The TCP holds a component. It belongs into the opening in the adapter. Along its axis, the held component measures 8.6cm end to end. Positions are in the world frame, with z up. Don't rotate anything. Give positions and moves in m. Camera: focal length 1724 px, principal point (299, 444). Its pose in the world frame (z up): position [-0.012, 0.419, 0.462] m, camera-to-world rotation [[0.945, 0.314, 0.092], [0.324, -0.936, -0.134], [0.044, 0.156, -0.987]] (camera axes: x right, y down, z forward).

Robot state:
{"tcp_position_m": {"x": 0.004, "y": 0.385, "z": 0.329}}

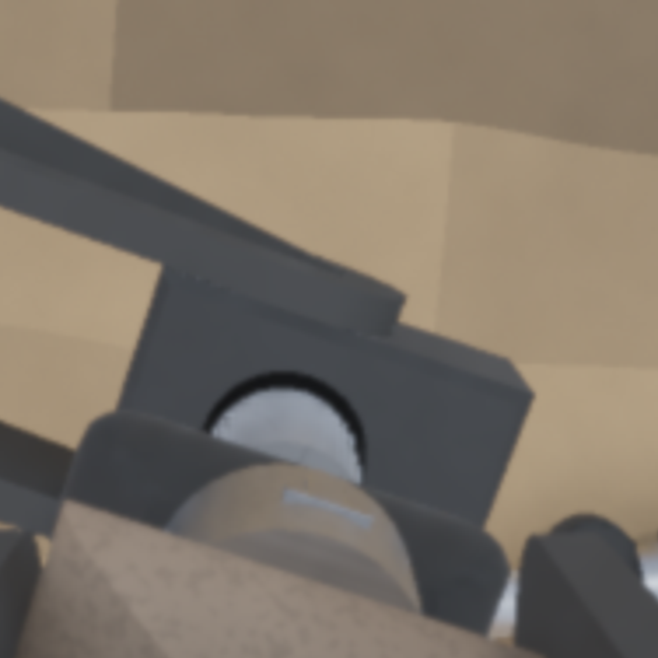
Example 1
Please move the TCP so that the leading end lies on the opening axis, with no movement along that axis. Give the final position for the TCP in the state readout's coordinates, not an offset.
{"x": 0.004, "y": 0.386, "z": 0.329}
